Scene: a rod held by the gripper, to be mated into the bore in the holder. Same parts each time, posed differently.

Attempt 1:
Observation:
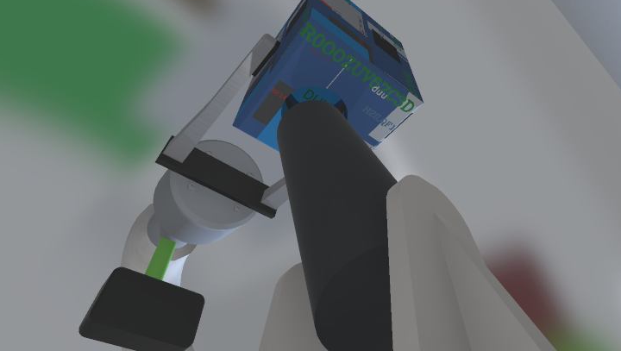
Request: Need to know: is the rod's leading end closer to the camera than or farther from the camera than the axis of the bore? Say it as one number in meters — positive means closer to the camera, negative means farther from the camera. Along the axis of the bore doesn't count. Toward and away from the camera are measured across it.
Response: 0.0000
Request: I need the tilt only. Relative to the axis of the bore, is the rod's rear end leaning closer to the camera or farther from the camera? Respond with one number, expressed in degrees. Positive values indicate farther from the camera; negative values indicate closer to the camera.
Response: -17
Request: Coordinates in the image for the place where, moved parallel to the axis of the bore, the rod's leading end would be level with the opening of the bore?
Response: (314, 115)

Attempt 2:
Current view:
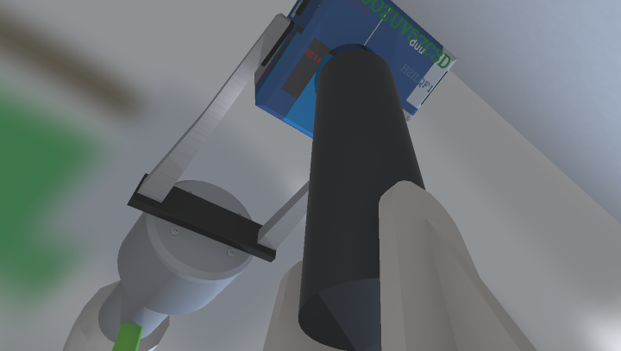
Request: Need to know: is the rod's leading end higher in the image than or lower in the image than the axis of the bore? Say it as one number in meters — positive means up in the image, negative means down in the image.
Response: 0.0000
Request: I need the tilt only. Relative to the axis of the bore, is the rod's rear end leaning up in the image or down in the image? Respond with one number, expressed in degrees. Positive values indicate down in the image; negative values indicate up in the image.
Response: 14
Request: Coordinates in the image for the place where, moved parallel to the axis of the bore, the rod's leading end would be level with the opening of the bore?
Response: (350, 81)

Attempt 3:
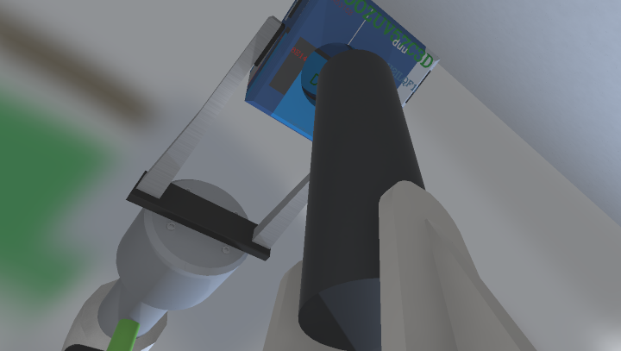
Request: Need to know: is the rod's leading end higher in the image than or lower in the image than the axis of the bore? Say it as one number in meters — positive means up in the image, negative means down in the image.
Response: 0.0003
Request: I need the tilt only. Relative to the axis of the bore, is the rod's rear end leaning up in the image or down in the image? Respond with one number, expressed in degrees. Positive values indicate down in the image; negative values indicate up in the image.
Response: 16
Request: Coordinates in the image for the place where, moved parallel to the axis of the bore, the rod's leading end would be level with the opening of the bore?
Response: (346, 77)

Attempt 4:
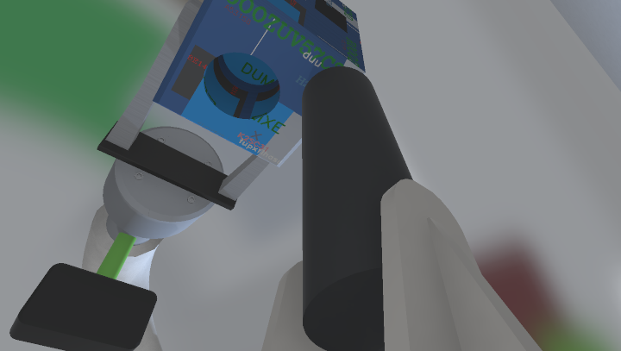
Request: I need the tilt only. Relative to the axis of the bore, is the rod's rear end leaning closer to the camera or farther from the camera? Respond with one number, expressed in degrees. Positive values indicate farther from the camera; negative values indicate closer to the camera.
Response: -6
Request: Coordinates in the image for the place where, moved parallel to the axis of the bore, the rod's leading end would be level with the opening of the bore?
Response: (338, 99)
